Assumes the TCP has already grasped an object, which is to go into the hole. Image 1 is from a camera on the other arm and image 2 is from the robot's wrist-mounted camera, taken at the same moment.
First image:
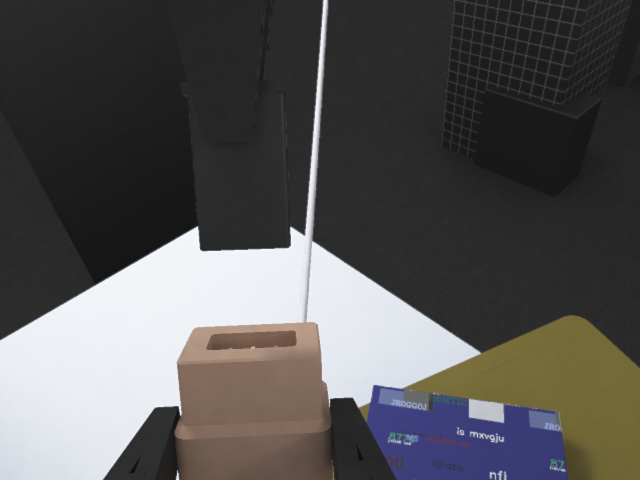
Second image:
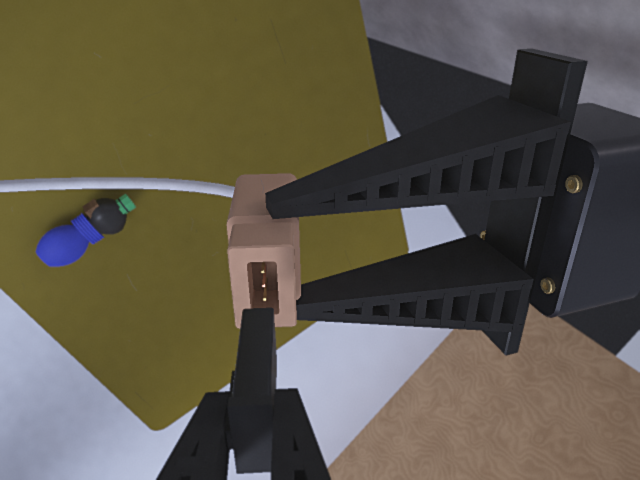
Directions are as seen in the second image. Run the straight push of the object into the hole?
Yes. It's lined up and straight, so slide it straight in.
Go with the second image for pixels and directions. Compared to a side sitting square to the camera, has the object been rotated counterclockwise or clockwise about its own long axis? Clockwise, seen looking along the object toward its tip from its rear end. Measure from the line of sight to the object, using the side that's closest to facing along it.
Counterclockwise
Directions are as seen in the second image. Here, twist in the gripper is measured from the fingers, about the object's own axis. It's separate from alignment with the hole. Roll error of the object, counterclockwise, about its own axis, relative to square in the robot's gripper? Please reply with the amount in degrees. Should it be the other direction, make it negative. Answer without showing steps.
0.0
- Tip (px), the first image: [246, 245]
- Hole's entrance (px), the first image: [252, 340]
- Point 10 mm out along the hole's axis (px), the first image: [249, 288]
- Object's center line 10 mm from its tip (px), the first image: [243, 189]
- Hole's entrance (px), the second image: [263, 289]
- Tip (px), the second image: [260, 335]
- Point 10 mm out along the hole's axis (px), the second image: [261, 313]
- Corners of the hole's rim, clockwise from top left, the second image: [246, 262], [276, 261], [279, 314], [251, 315]
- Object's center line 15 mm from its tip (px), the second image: [256, 386]
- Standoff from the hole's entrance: 18 mm
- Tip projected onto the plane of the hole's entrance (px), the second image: [263, 289]
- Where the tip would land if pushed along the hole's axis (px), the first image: [252, 340]
